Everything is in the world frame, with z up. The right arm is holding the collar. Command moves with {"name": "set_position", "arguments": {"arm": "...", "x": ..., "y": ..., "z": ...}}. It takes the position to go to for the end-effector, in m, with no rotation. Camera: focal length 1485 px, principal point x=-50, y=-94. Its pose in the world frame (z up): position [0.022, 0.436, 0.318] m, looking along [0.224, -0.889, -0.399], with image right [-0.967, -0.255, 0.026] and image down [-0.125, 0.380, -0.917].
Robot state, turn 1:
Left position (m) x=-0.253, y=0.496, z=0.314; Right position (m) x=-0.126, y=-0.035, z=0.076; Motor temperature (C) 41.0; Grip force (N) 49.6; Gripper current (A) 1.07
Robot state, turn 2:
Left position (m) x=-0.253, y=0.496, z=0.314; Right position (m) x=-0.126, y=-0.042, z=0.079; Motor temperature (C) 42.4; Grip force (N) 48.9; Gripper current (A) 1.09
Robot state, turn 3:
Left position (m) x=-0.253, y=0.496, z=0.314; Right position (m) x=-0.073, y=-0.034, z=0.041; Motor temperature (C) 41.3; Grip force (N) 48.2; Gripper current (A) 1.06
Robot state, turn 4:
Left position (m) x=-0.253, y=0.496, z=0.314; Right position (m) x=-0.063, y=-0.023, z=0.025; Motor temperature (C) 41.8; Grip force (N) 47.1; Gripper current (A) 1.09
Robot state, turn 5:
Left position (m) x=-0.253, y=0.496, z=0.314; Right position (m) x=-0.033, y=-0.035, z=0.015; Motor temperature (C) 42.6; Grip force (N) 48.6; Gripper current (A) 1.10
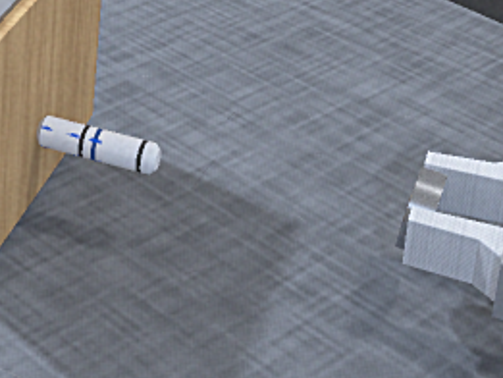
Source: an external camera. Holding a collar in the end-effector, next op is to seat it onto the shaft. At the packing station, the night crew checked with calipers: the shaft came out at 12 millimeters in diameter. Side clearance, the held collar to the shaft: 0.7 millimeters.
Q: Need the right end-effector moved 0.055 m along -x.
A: {"name": "set_position", "arguments": {"arm": "right", "x": -0.088, "y": -0.035, "z": 0.015}}

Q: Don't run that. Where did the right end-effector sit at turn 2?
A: x=-0.126, y=-0.042, z=0.079

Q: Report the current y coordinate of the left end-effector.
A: 0.496 m
